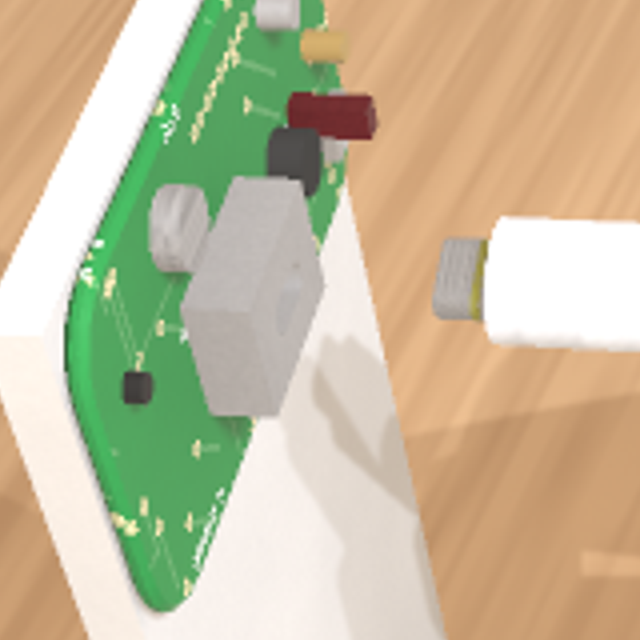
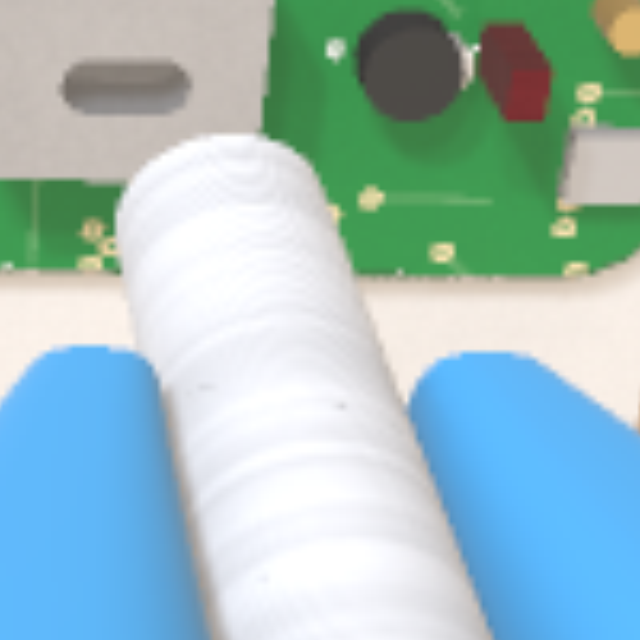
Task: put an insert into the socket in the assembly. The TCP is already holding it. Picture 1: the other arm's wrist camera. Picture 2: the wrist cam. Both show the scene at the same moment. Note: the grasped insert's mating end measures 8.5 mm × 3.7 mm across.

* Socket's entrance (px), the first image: (288, 298)
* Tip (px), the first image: (441, 277)
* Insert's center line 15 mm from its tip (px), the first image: (593, 285)
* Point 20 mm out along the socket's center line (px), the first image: (489, 309)
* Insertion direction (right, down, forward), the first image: [-0.98, -0.06, 0.20]
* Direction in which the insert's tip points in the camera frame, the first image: [-0.98, -0.06, 0.20]
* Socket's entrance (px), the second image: (126, 87)
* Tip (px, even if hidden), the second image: (207, 178)
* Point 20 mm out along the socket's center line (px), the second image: (154, 219)
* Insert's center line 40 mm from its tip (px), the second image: (310, 551)
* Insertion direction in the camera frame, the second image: [0.01, -0.49, 0.87]
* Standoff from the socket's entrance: 14.4 mm
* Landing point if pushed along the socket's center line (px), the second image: (182, 86)
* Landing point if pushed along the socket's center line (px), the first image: (298, 270)
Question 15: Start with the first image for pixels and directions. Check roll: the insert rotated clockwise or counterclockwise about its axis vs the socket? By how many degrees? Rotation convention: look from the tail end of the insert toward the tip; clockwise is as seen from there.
Counterclockwise, 17°
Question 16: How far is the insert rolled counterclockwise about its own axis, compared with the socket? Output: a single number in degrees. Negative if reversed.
17
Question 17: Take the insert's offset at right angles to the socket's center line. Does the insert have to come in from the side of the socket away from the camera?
Yes
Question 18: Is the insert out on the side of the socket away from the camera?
Yes
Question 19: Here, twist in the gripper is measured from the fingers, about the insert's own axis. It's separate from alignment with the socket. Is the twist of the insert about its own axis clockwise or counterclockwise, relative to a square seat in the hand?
Counterclockwise
